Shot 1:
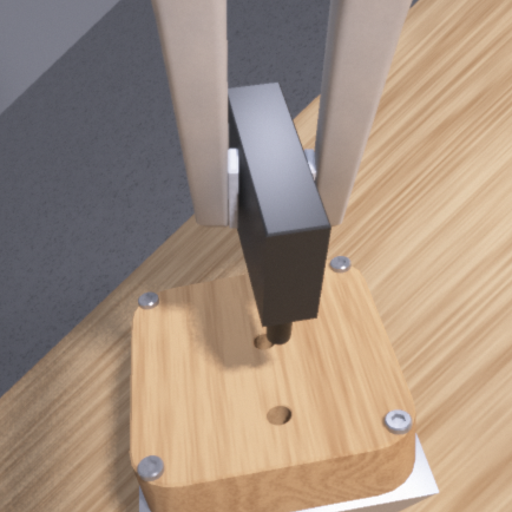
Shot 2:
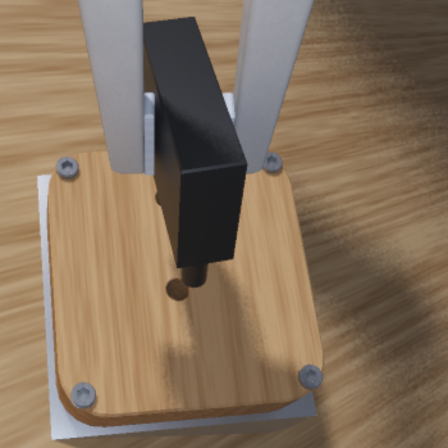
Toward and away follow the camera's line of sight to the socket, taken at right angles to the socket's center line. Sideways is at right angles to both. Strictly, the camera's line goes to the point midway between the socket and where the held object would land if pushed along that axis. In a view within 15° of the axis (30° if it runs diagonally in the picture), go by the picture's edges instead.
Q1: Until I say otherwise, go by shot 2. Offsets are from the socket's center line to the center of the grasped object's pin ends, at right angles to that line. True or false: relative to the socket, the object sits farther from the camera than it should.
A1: False
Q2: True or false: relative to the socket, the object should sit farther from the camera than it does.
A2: True
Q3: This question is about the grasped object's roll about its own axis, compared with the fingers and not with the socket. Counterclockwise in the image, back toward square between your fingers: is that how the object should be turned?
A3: No
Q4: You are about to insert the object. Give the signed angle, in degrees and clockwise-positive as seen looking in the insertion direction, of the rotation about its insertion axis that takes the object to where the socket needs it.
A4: +3.7°
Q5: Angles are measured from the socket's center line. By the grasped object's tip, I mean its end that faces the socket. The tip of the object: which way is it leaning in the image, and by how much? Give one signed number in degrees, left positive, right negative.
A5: -13.8°
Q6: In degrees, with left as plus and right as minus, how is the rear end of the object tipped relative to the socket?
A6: +13.8°
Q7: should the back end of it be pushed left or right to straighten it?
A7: right
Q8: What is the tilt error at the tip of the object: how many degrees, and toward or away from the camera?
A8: 9.7° toward the camera
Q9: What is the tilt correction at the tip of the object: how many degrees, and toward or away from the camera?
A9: 9.7° away from the camera
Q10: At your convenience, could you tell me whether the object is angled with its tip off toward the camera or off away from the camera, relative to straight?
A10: Toward
